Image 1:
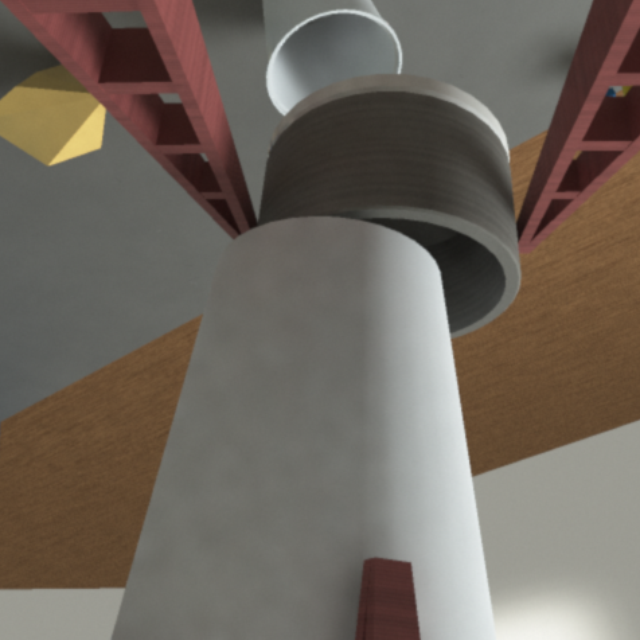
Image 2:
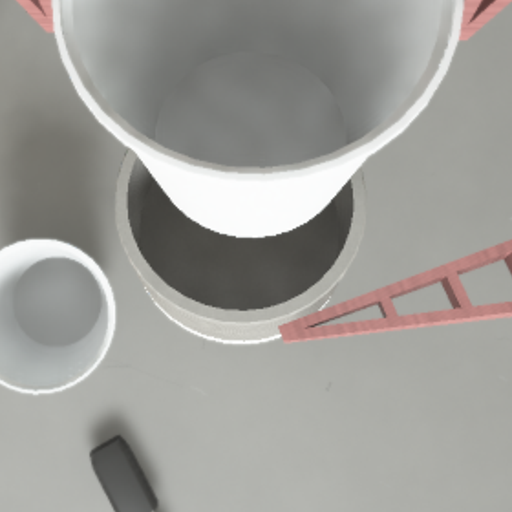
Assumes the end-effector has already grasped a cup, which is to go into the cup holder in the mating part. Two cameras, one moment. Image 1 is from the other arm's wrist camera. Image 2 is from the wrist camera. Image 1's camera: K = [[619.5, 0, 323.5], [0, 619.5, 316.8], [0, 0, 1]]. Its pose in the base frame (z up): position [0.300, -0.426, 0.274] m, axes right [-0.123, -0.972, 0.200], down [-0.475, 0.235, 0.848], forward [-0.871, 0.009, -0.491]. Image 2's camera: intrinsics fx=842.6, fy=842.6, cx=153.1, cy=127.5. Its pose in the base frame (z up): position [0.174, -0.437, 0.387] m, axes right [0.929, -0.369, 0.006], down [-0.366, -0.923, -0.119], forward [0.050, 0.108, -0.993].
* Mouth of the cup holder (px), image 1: (382, 290)
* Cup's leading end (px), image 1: (328, 283)
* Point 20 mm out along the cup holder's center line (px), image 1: (380, 384)
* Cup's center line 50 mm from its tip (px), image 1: (310, 566)
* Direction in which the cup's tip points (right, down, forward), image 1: [0.06, -0.88, 0.46]
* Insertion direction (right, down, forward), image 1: [0.06, -0.88, 0.47]
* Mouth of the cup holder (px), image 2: (238, 196)
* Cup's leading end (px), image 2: (249, 139)
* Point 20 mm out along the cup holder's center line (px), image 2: (239, 166)
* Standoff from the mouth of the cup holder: 2.4 mm
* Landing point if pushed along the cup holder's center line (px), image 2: (249, 143)
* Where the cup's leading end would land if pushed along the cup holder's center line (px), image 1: (329, 273)
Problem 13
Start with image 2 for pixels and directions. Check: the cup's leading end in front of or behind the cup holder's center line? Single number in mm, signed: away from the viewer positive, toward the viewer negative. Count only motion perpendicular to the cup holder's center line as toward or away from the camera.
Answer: 11.9
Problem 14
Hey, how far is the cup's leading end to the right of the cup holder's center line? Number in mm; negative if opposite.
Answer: 1.9
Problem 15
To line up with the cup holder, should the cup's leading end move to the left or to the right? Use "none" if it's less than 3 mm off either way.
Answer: none
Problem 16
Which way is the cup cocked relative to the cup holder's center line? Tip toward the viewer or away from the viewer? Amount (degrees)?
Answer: Away, 1 deg
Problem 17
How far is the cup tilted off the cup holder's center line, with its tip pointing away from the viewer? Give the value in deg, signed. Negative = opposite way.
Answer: 1
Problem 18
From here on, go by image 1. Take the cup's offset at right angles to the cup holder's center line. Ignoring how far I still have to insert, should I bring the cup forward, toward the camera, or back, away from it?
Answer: I should bring it back.
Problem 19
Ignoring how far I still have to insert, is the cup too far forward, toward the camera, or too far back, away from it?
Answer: It's too far forward.
